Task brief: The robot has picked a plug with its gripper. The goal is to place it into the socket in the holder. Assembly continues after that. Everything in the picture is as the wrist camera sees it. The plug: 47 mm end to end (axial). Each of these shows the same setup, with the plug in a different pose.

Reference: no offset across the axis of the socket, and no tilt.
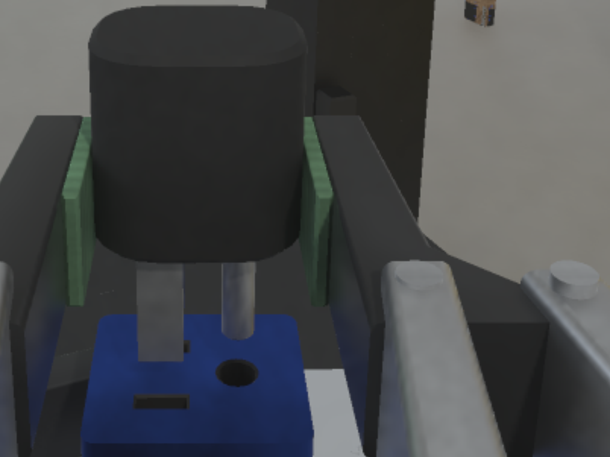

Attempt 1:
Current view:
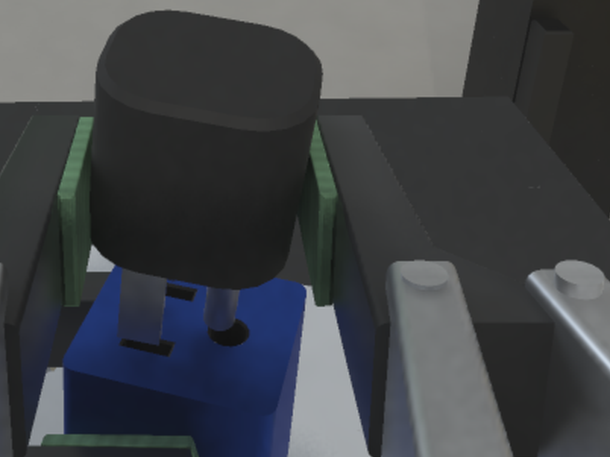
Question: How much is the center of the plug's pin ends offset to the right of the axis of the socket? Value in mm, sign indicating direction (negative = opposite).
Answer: -2

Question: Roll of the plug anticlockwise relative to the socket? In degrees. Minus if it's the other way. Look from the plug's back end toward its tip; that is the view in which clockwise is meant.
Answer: 6
